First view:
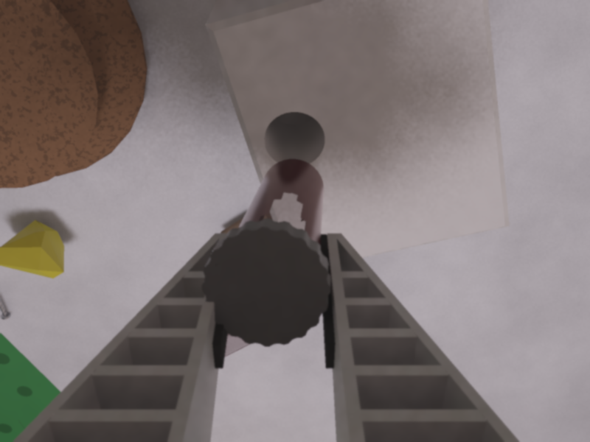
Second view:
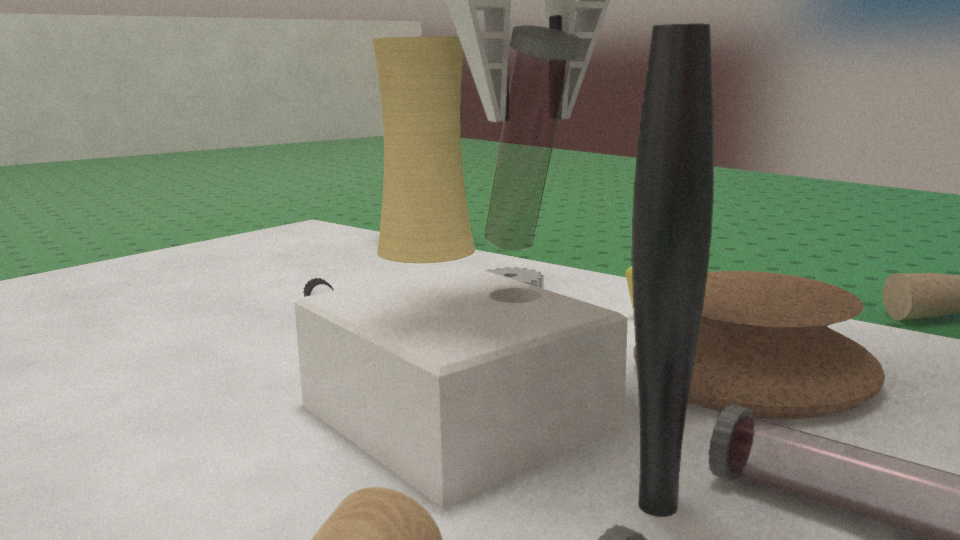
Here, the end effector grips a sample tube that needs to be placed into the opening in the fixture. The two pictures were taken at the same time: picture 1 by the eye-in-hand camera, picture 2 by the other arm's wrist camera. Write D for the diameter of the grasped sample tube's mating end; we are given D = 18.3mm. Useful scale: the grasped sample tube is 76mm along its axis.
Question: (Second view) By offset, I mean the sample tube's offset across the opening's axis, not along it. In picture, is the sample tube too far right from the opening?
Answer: No
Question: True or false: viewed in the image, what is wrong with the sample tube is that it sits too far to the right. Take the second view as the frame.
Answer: False
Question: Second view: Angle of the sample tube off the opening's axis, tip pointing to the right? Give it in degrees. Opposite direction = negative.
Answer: -10
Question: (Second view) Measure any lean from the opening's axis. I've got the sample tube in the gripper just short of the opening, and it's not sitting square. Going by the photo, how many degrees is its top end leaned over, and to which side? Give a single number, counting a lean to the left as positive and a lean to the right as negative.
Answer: -10°
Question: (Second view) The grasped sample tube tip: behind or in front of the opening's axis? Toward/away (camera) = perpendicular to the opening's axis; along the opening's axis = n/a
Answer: behind
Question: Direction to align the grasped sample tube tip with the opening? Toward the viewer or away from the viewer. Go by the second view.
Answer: toward
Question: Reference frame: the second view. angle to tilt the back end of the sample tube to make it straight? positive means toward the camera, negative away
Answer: -13°
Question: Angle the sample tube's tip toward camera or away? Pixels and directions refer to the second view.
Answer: toward
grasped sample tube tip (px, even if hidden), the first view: (293, 188)
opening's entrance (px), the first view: (294, 140)
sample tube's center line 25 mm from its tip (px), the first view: (286, 211)
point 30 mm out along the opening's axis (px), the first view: (294, 187)
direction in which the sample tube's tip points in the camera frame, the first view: [0.06, -0.29, 0.96]
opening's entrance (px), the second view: (515, 295)
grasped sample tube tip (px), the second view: (508, 240)
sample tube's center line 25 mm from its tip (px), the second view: (520, 178)
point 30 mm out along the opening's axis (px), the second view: (514, 215)
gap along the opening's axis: 19.5 mm
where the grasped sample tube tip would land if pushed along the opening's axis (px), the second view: (508, 290)
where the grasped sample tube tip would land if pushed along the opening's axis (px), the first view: (293, 158)
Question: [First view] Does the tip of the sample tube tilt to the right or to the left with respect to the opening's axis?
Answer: right
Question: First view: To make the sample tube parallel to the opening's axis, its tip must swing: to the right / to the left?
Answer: left
